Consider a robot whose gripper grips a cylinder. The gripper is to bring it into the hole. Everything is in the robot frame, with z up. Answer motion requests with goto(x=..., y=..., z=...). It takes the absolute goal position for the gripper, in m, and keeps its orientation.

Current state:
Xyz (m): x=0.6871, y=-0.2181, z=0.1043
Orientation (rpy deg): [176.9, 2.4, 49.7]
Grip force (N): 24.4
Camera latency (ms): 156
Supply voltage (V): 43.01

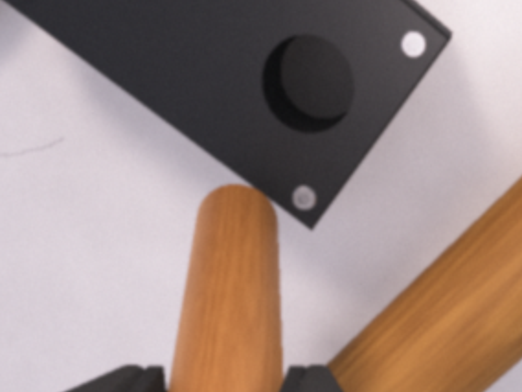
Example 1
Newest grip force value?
24.4 N
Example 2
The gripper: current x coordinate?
0.6871
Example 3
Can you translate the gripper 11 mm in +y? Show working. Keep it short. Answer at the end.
Now at x=0.6871, y=-0.2181, z=0.1043
Move by x=0.0000, y=0.0110, z=0.0000
x: 0.6871 + 0.0000 = 0.6871
y: -0.2181 + 0.0110 = -0.2071
z: 0.1043 + 0.0000 = 0.1043
Final answer: goto(x=0.6871, y=-0.2071, z=0.1043)
